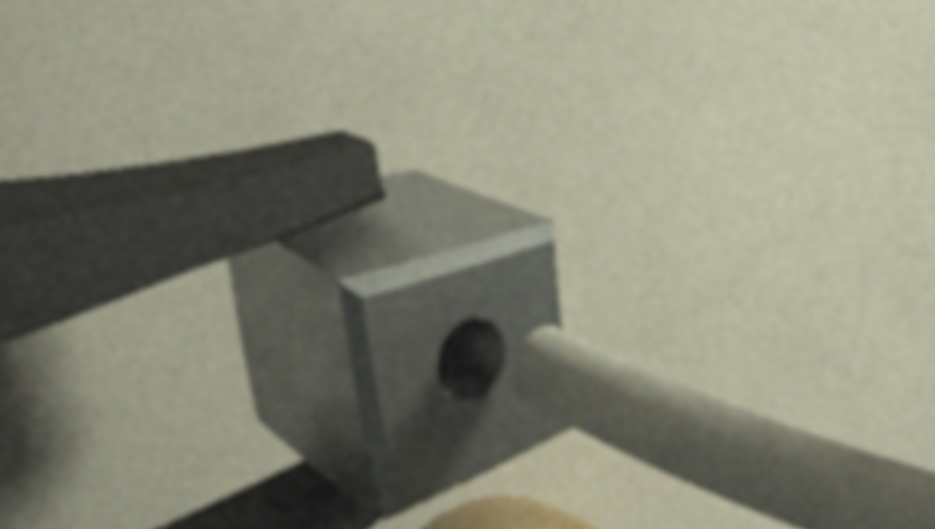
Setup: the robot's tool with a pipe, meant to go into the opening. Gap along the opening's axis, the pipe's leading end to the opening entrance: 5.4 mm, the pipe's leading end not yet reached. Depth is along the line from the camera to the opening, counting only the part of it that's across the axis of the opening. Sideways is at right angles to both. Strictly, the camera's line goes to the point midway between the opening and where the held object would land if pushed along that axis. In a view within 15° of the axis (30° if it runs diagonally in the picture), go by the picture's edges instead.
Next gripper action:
Swing the pipe's tail end 2.5° up in the image and 2.6° closer to the camera, pivoting on its tip. Move the pipe 2 mm down in the image and 2 mm closer to the camera. Then guide it straight in.
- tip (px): [541, 365]
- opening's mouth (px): [472, 360]
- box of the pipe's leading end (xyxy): [510, 326, 570, 404]
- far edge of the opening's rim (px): [500, 373]
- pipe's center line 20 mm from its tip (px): [750, 459]
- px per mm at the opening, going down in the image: 11.5
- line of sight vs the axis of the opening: 44.7°
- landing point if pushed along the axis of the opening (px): [497, 345]
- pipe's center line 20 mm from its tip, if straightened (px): [747, 446]
